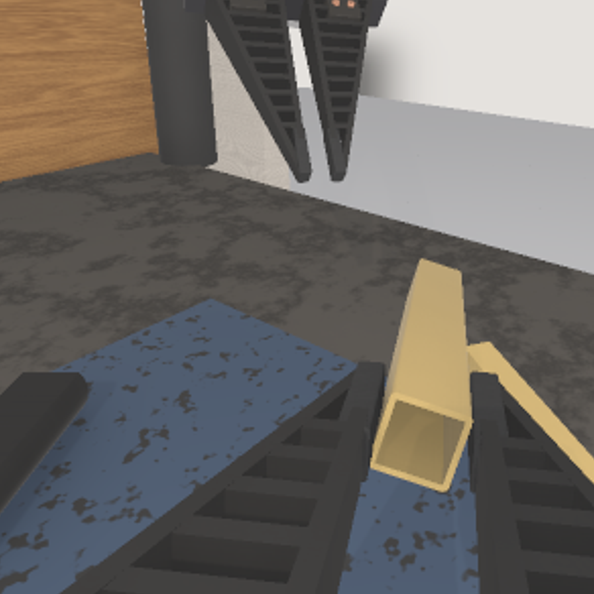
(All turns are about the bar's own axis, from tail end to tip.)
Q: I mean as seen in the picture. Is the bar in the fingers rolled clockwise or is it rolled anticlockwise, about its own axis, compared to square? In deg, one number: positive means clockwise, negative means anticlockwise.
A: +13.6

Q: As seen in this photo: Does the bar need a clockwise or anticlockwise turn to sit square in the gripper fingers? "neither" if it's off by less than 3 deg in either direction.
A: Anticlockwise
